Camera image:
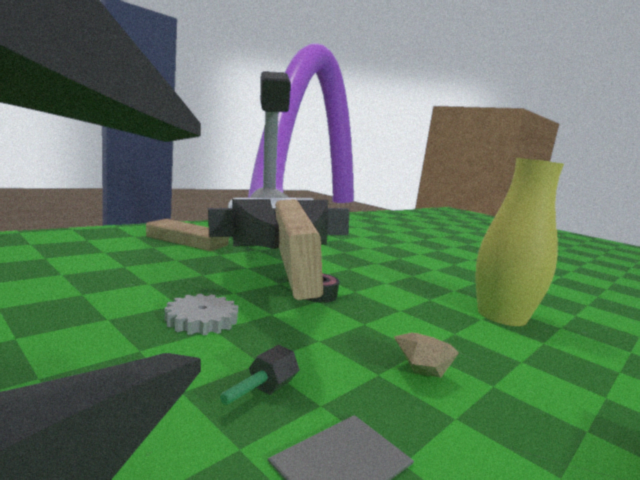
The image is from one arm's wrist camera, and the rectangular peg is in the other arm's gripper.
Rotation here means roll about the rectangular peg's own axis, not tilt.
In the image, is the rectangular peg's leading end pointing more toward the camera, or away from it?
Toward
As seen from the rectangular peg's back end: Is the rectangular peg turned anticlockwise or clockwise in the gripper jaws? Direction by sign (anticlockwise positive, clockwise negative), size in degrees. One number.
-6
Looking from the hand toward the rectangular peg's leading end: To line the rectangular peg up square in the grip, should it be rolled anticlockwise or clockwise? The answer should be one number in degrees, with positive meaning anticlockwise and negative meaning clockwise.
+6
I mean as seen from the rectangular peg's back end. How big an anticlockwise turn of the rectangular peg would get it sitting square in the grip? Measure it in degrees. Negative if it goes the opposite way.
+6
